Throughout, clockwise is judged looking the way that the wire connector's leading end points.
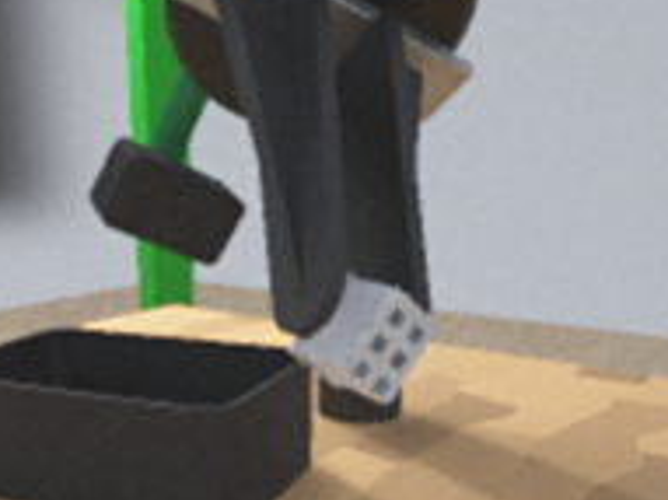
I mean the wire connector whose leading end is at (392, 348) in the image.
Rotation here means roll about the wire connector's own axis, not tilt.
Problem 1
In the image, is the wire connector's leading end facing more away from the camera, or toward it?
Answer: Toward
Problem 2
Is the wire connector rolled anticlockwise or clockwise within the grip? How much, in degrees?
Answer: Anticlockwise, 16°
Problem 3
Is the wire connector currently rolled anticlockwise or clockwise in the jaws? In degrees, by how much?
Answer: Anticlockwise, 16°
